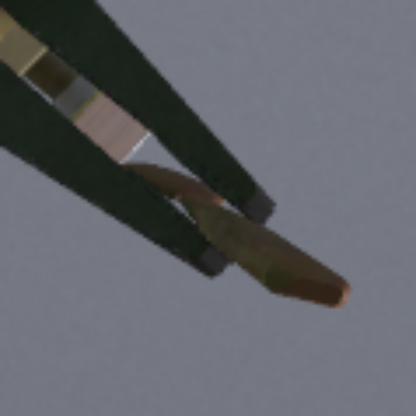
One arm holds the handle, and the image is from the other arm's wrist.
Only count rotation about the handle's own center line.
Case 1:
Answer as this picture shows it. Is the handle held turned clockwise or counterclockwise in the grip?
counterclockwise
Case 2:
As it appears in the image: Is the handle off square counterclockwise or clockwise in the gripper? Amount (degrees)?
counterclockwise, 26°
